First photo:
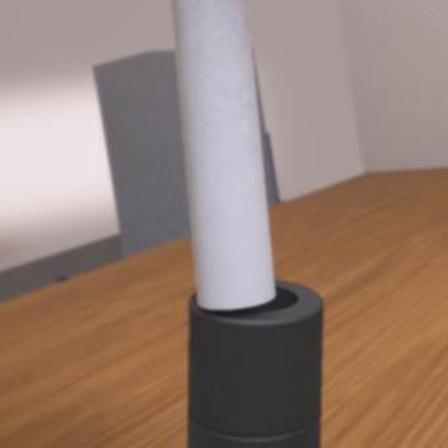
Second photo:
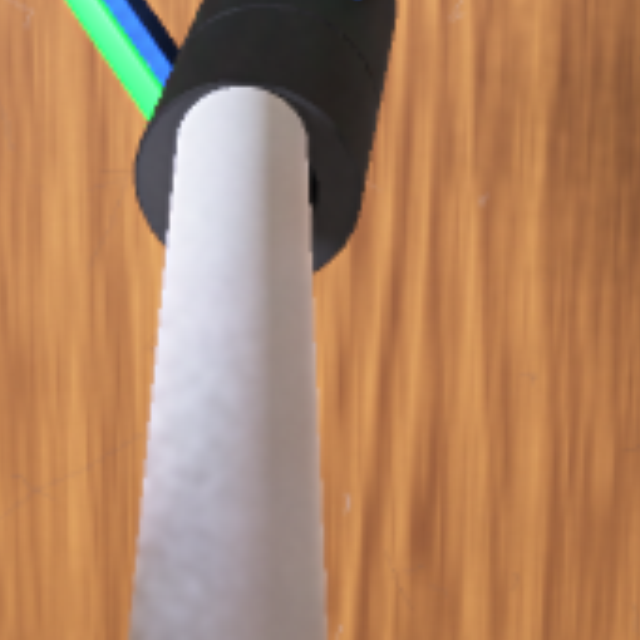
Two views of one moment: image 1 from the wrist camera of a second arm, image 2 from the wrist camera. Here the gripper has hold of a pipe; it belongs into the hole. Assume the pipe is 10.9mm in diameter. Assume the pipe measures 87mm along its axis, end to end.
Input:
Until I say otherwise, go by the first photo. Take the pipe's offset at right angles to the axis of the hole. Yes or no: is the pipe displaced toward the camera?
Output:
Yes

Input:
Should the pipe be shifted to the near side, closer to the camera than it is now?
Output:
No

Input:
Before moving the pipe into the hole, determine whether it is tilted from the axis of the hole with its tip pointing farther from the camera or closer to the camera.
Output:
closer

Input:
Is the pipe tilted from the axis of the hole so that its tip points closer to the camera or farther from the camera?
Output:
closer
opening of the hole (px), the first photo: (256, 297)
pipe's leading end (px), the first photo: (236, 298)
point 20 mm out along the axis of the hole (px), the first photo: (258, 160)
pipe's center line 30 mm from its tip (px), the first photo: (217, 85)
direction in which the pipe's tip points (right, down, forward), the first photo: [0.09, 0.99, -0.04]
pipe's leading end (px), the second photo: (242, 145)
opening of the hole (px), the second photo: (245, 187)
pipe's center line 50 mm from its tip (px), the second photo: (229, 576)
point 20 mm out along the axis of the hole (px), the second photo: (203, 323)
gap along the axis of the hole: 0.9 mm
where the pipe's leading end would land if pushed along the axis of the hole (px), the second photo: (243, 139)
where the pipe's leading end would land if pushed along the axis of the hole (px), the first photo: (236, 305)

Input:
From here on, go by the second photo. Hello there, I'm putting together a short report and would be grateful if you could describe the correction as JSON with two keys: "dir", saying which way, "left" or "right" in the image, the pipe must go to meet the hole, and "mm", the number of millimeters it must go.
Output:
{"dir": "right", "mm": 1.4}

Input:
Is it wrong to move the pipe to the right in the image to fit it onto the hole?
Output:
No
